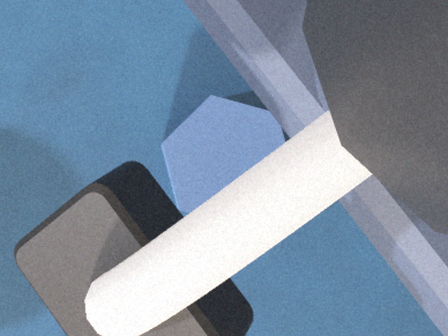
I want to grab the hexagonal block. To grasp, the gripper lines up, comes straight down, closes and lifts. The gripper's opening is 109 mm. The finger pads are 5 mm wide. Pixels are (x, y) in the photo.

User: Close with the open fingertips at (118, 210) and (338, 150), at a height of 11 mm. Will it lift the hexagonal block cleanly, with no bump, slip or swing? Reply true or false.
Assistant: true
